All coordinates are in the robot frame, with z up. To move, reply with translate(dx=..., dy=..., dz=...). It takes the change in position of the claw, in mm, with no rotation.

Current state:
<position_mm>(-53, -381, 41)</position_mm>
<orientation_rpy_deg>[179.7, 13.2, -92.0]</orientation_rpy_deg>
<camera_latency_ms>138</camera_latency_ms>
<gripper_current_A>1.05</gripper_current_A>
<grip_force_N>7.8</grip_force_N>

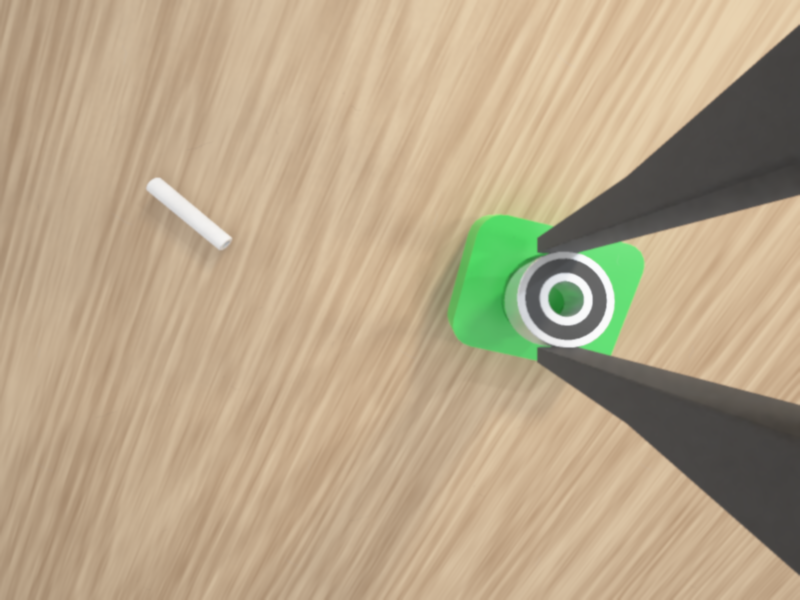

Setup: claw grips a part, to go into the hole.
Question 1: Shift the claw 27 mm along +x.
translate(dx=27, dy=0, dz=0)
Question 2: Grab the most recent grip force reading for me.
7.8 N
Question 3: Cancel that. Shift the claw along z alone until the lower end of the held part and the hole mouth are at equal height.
translate(dx=0, dy=0, dz=-12)
